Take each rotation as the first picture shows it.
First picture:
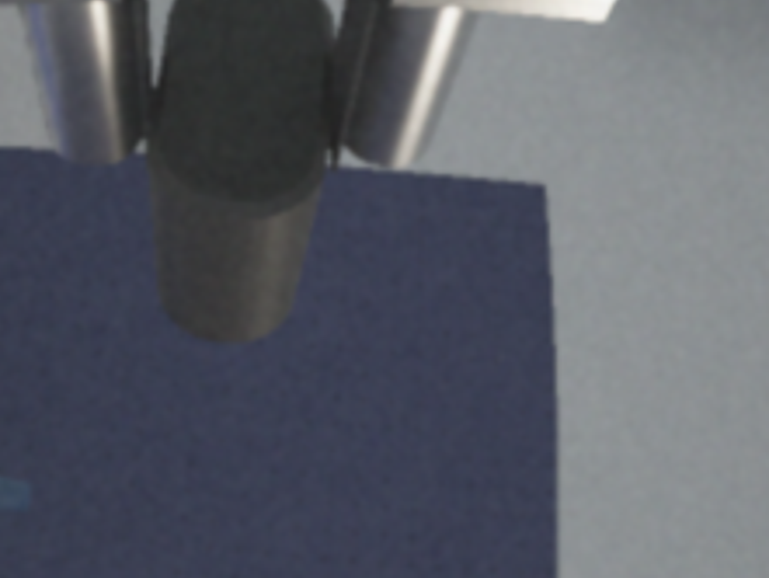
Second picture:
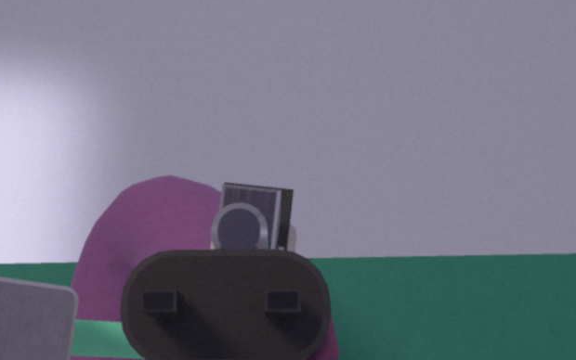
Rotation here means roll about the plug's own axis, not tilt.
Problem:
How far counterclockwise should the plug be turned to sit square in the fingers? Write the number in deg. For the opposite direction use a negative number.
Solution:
+7

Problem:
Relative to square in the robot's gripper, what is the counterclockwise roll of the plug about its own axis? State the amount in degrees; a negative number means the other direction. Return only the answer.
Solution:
-7
